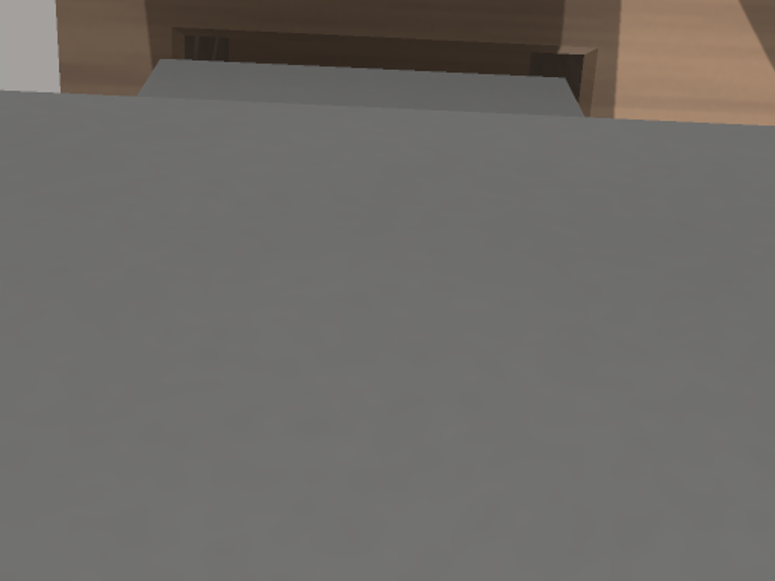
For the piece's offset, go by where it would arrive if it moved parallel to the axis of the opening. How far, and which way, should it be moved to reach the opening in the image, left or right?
1.9 mm right

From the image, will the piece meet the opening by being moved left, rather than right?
No

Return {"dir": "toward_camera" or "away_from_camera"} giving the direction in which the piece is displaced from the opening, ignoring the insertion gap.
{"dir": "away_from_camera"}
